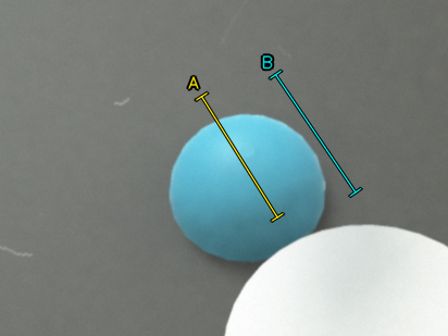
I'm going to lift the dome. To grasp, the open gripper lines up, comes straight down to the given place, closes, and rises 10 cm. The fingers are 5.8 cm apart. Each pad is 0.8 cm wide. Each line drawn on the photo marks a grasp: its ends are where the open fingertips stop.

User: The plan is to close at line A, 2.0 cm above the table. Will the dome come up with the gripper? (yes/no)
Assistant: no
